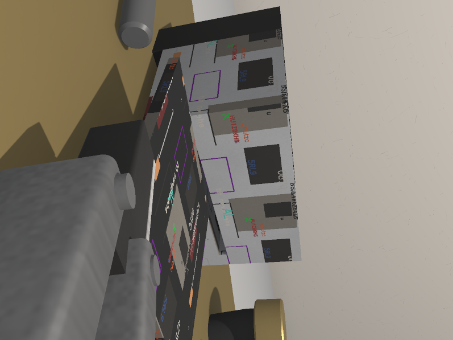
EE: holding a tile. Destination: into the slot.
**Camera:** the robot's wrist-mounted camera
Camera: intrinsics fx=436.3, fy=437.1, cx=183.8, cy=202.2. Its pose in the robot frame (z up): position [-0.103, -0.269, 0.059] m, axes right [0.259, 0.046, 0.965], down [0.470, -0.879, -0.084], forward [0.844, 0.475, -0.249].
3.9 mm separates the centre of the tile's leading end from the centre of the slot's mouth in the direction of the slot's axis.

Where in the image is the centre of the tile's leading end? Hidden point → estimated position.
x=191, y=145
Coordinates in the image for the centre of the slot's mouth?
x=209, y=208
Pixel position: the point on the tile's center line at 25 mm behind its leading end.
x=182, y=187
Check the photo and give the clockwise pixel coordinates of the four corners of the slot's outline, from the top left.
x=186, y=149, x=196, y=147, x=227, y=254, x=218, y=255
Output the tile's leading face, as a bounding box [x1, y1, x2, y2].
[169, 56, 209, 213]
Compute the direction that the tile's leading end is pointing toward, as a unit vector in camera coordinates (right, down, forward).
[0.13, -0.65, 0.75]
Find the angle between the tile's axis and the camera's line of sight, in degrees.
34
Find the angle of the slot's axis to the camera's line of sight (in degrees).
48
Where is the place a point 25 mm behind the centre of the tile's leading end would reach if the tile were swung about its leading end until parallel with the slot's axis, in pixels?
x=184, y=192
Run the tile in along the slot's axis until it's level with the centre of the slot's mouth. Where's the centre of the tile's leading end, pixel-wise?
x=192, y=139
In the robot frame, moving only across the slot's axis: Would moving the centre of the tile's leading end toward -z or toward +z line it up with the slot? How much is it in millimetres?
1.5 mm -z
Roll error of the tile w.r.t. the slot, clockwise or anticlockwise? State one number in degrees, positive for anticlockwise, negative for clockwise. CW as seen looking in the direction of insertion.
-3
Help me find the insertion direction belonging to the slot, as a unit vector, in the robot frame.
[0.25, 0.97, 0.00]
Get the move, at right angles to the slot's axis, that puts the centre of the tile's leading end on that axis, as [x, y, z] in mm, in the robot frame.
[38.3, -10.1, -1.5]
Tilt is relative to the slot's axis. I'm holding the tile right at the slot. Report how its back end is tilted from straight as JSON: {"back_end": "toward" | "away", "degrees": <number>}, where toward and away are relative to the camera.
{"back_end": "toward", "degrees": 6}
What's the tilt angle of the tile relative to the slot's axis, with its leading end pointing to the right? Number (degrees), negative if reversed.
2
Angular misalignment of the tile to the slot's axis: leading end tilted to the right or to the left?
right
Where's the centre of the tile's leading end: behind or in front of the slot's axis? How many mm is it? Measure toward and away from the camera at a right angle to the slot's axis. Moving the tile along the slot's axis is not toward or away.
38.2 mm in front
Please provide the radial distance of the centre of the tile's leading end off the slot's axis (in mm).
39.6
